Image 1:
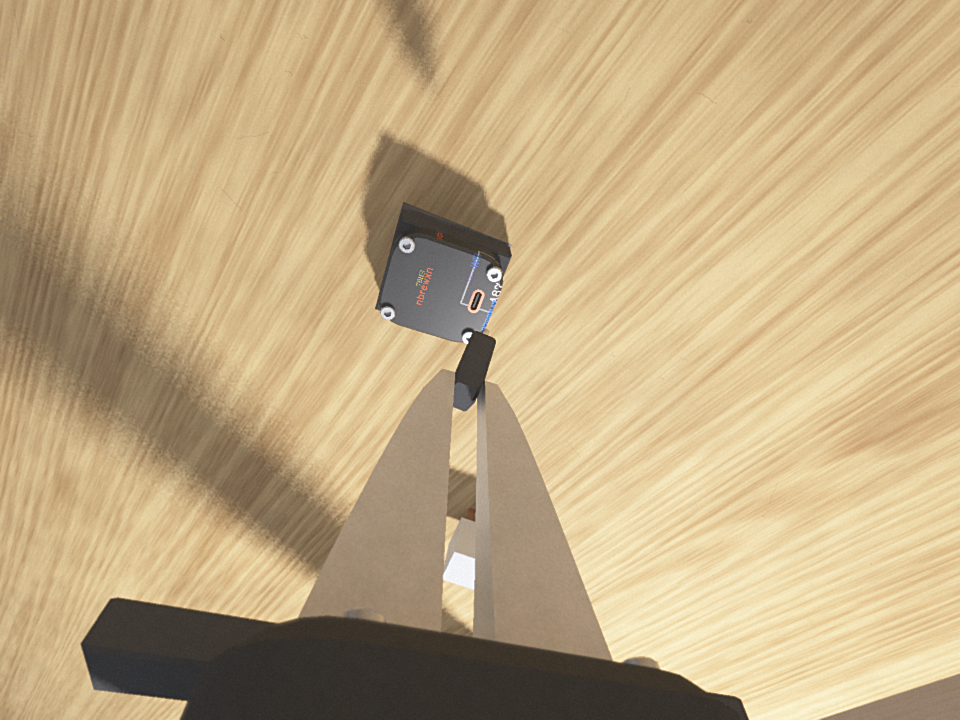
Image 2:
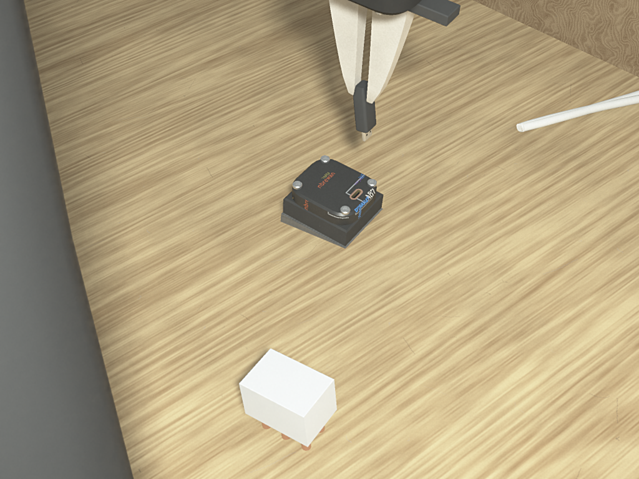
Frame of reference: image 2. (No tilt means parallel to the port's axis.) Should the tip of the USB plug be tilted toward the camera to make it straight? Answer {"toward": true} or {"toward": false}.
{"toward": false}
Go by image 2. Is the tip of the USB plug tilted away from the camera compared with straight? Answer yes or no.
no
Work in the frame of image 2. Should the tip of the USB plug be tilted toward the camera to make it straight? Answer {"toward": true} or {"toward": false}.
{"toward": false}
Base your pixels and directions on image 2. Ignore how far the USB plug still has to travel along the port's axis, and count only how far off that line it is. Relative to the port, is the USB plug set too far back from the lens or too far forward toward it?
Too far back from the lens, 5.1 mm.
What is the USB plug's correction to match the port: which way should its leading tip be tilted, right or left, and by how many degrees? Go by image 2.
Left, 10 degrees
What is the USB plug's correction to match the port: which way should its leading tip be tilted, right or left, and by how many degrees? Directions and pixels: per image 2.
Left, 10 degrees
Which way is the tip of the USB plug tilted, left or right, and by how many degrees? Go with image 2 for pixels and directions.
Right, 10 degrees
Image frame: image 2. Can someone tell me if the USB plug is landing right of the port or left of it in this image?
It's landing right of it.
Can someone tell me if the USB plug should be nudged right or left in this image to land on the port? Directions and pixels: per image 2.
It should be nudged left.
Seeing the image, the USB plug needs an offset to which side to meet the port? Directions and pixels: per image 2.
The left
